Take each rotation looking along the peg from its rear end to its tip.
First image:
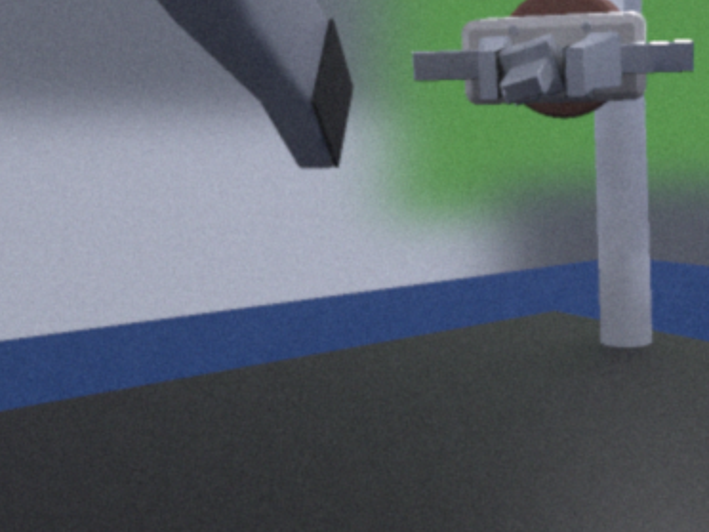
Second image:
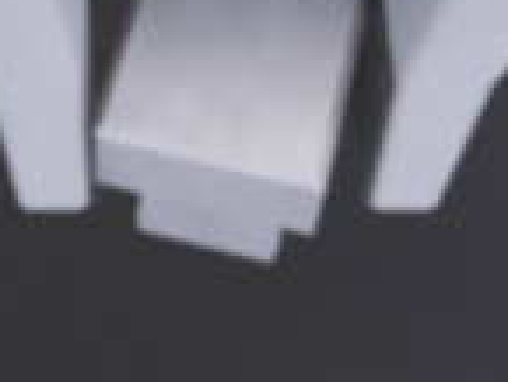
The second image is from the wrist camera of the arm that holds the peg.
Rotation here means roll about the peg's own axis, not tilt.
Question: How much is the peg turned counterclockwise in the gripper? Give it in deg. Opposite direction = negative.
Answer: -15
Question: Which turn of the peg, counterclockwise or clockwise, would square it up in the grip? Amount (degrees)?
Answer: Counterclockwise, 15°
